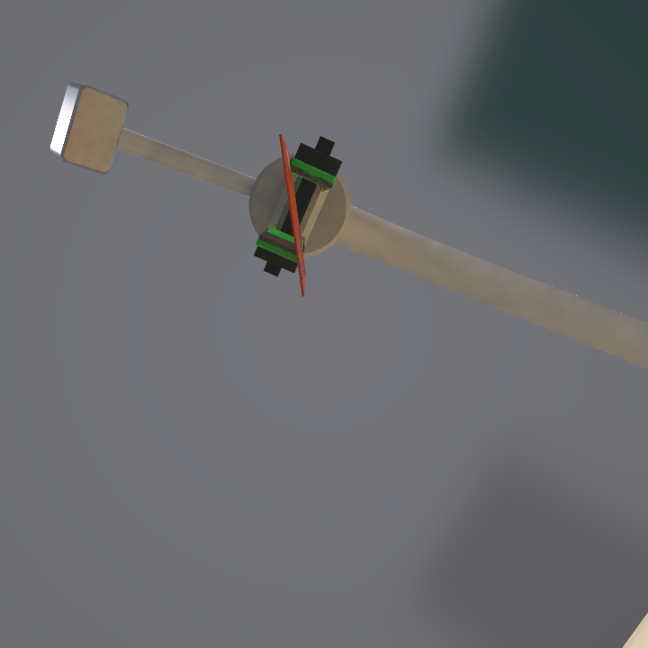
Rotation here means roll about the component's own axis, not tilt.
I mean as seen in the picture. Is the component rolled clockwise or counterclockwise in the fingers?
Counterclockwise

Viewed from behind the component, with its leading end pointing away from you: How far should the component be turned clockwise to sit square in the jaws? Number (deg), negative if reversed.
-31

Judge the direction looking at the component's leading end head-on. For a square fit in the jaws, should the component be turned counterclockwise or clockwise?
Clockwise

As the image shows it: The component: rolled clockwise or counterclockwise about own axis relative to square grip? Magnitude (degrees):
Counterclockwise, 31°

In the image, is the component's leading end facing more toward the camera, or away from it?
Toward
